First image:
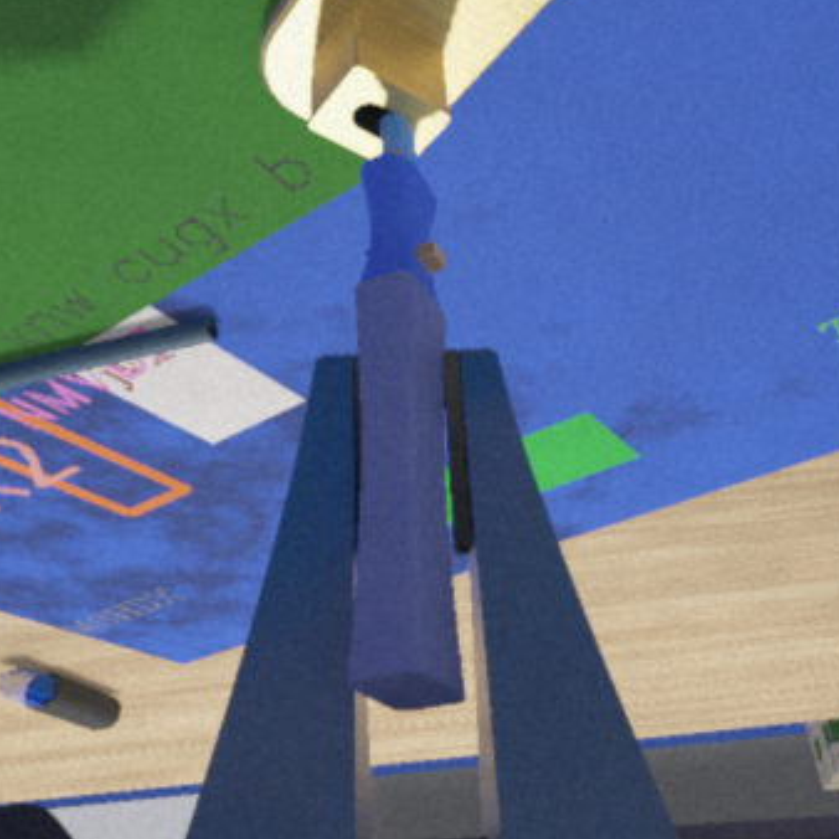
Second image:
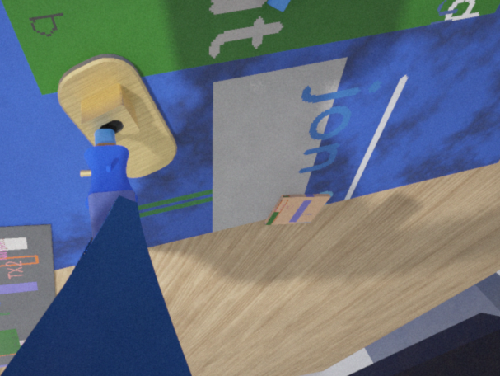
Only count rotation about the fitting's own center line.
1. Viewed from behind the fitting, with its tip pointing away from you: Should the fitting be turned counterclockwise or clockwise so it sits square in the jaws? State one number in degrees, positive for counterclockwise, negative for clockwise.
-24.0

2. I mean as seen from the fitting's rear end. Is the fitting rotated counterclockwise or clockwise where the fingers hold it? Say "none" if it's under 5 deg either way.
counterclockwise

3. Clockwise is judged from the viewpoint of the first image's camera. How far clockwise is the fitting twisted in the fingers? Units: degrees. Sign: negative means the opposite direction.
-24.0
